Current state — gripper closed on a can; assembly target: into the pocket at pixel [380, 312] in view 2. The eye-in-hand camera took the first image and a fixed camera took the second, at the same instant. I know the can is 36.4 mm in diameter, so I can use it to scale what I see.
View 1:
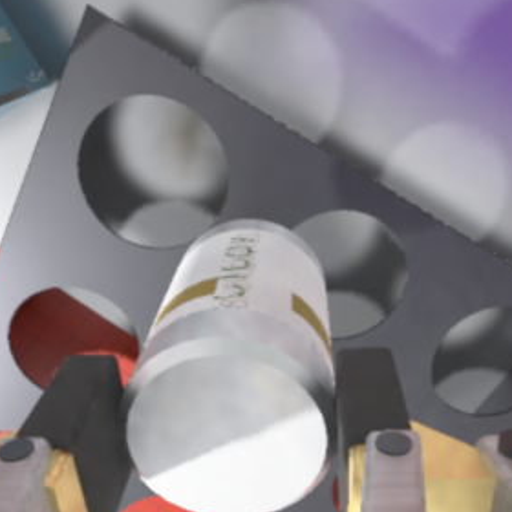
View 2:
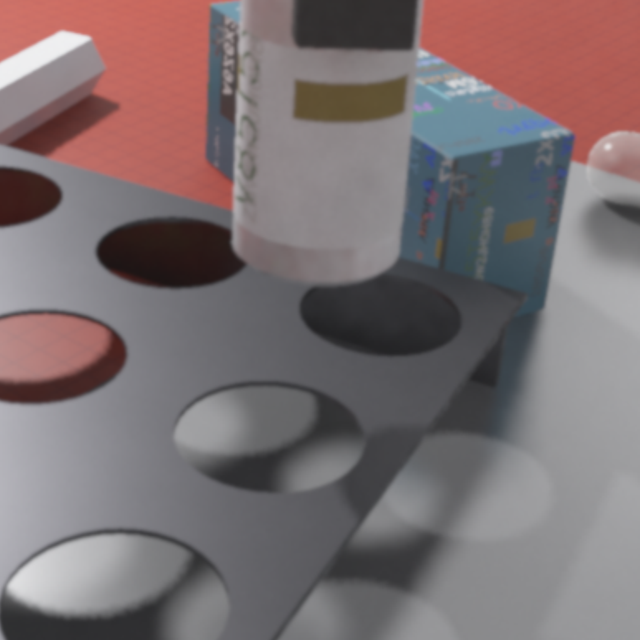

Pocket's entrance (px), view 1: (153, 177)
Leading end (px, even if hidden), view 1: (251, 289)
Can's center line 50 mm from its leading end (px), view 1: (233, 398)
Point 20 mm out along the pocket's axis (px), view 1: (141, 196)
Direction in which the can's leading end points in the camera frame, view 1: [0.03, -0.52, 0.85]
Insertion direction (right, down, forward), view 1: [-0.02, -0.52, 0.86]
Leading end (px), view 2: (315, 253)
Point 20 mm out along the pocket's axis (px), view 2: (388, 241)
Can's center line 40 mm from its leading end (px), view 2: (327, 77)
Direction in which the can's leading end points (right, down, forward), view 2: [-0.06, 0.88, 0.46]
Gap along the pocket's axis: 30 mm
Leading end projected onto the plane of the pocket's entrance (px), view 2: (306, 369)
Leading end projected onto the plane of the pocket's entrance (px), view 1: (252, 248)
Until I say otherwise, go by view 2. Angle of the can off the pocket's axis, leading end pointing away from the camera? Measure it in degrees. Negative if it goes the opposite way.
-3
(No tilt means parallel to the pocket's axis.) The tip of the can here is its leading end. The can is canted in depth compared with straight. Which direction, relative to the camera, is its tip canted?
Toward the camera
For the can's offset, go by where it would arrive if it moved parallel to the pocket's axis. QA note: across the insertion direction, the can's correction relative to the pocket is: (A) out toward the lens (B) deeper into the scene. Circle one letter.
B
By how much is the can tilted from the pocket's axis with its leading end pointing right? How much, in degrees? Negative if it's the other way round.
1
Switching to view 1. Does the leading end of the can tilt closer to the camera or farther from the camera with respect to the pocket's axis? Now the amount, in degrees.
Closer, 1°
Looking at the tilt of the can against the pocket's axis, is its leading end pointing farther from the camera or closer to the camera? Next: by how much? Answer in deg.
Closer, 1°
